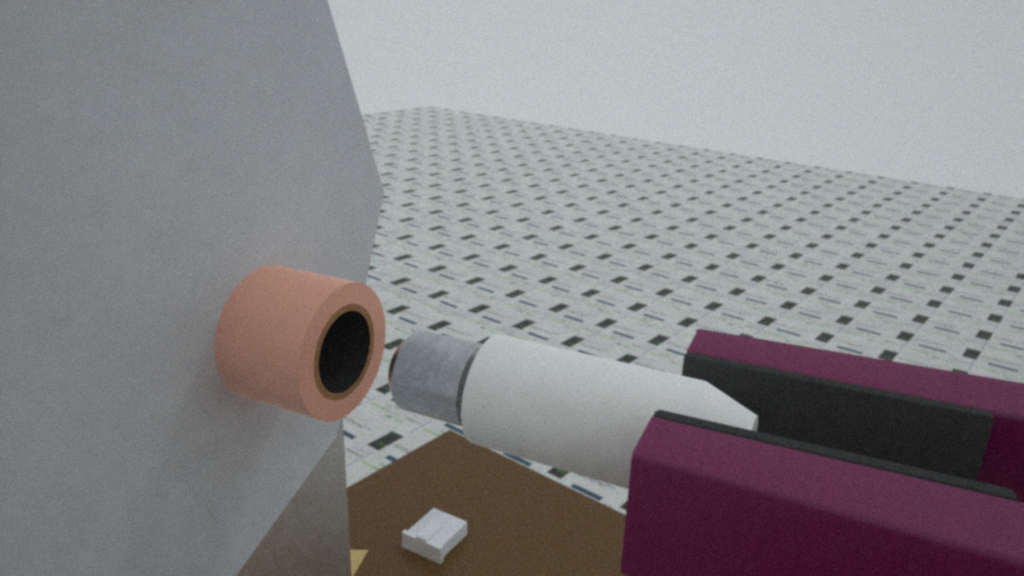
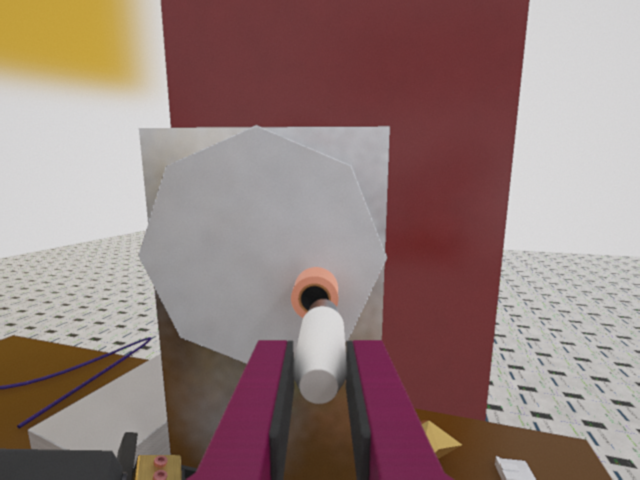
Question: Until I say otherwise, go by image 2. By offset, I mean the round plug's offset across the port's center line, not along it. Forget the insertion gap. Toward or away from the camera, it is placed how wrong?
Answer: Too far away from the camera

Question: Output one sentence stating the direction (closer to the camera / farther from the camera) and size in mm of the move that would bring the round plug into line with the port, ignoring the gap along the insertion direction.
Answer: Move it 2.1 mm closer to the camera.

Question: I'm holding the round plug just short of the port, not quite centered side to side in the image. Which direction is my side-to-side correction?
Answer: Leftward.

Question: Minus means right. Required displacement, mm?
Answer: 4.4 mm
